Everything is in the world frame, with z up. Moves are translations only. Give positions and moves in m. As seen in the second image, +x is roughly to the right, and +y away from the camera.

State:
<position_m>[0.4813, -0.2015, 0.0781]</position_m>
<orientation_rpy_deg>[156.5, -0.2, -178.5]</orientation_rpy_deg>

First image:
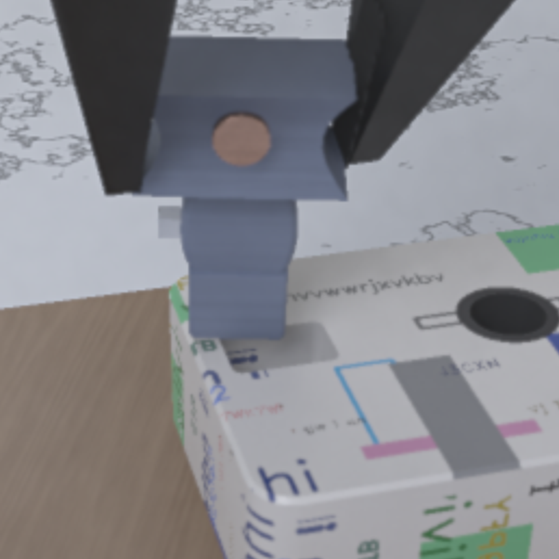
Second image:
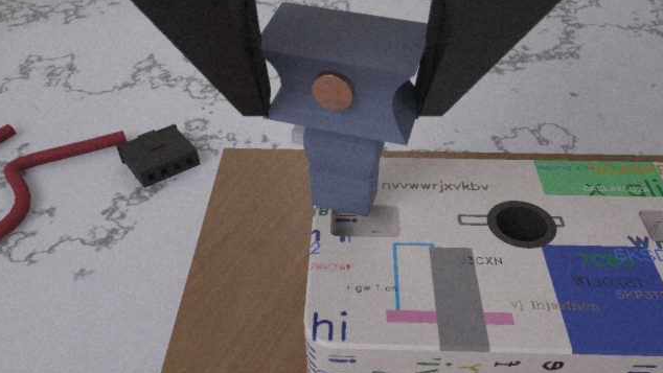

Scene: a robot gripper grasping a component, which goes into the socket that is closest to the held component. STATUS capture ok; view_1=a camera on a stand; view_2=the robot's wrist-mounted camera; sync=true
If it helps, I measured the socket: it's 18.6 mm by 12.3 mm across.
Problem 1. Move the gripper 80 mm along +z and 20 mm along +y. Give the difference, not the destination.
[0.0000, 0.0200, 0.0800]

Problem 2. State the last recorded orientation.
[156.5, -0.2, -178.5]
